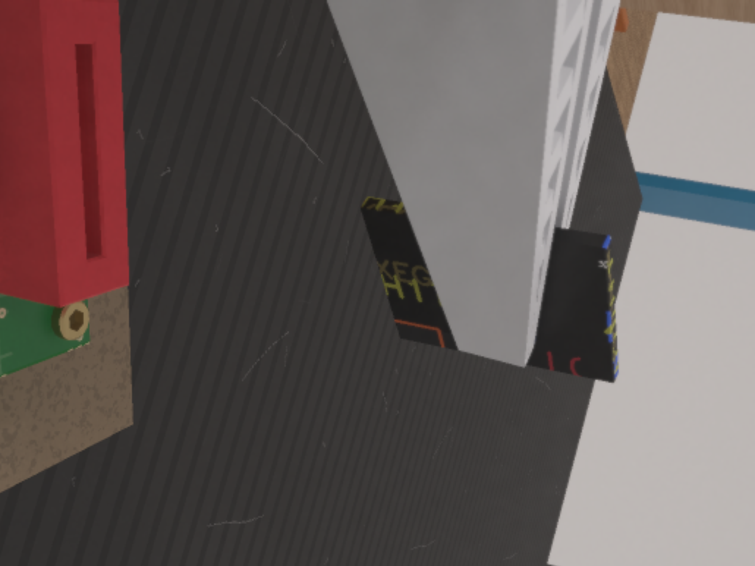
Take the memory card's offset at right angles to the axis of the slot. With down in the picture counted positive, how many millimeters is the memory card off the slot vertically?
7.2 mm
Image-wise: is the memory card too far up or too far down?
Too far down
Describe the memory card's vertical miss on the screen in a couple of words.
Too far down
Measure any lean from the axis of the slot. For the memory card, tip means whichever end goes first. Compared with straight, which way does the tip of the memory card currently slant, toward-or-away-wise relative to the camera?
Away from the camera
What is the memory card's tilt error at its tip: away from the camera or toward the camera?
The tip is off by 3° away from the camera.
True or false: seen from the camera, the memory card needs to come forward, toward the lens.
True
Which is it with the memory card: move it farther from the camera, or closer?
Move it closer to the camera, 23.3 mm.
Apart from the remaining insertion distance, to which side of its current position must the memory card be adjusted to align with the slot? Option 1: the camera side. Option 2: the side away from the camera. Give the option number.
1
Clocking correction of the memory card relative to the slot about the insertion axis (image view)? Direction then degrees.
CW 32 deg
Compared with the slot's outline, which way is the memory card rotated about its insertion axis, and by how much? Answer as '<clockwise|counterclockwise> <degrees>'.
counterclockwise 32
